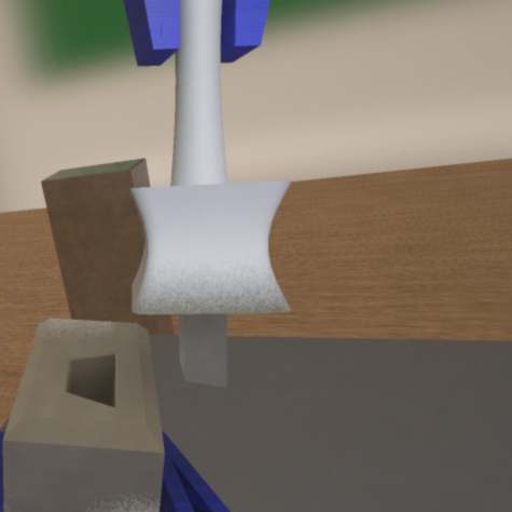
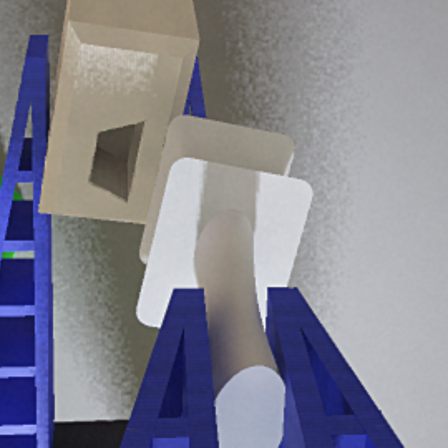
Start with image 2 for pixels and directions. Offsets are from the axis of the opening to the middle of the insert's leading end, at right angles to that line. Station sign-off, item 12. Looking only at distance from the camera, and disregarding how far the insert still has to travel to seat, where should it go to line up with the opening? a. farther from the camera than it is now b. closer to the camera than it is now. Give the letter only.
b
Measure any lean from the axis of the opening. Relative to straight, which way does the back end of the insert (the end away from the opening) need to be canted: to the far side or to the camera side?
Far side
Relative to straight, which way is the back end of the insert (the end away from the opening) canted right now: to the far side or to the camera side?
Camera side
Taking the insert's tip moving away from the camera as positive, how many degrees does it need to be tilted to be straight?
-11°
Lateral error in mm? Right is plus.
15 mm
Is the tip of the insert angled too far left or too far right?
Too far right
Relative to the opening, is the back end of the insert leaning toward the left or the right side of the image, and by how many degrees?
Toward the left side, 2 degrees
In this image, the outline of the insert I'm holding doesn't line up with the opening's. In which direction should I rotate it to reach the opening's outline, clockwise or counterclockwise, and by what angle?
Counterclockwise, 2°.
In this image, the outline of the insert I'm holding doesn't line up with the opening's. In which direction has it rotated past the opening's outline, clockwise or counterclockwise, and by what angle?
Clockwise, 2°.
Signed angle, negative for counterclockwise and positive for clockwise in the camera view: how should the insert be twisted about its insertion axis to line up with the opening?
-2°
